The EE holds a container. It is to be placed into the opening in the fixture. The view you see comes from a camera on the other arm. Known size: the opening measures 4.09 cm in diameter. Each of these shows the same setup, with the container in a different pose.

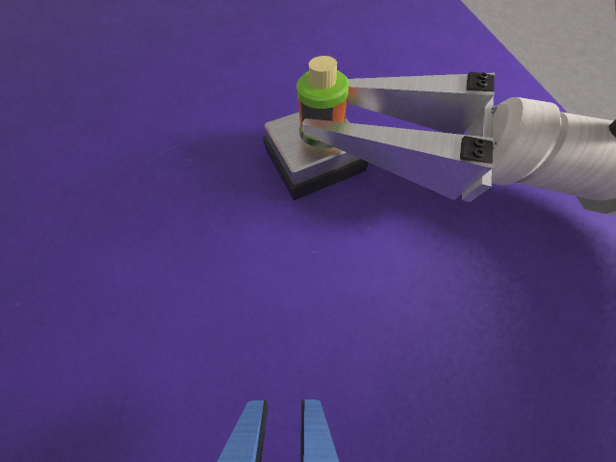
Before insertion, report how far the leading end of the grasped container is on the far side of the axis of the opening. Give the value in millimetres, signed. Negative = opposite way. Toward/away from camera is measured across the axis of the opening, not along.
1.8
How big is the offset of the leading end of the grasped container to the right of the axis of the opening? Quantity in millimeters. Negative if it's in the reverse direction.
-1.6
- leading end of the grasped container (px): (322, 126)
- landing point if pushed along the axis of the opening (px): (322, 128)
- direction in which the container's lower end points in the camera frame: [0.05, 0.46, 0.89]

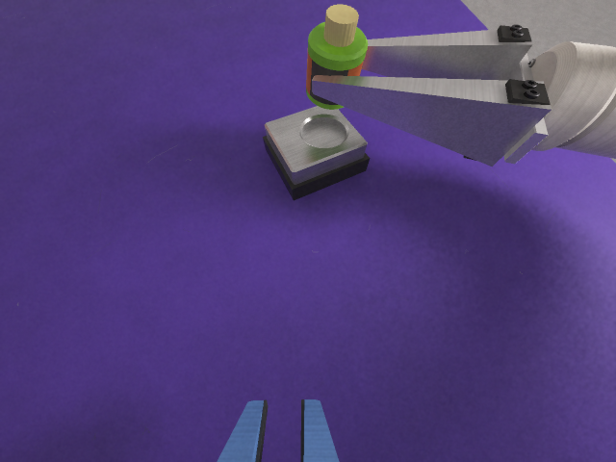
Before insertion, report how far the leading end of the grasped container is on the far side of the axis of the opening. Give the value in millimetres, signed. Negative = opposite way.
10.0
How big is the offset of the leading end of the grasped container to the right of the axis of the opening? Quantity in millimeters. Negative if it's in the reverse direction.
3.1
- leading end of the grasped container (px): (329, 93)
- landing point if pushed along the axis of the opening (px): (327, 123)
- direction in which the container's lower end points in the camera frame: [-0.05, 0.36, 0.93]
